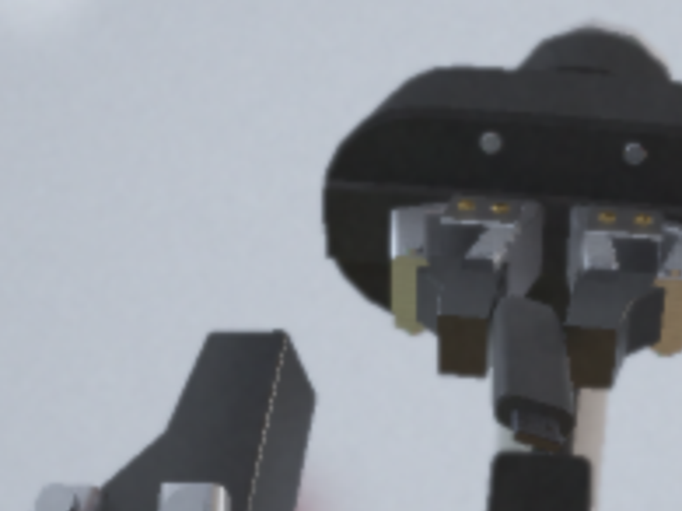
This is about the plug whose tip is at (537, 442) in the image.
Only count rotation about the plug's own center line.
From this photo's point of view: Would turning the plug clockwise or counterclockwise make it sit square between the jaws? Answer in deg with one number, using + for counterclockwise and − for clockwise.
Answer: 19

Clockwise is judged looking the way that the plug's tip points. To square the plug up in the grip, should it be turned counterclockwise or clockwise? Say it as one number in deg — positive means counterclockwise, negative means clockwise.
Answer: -19
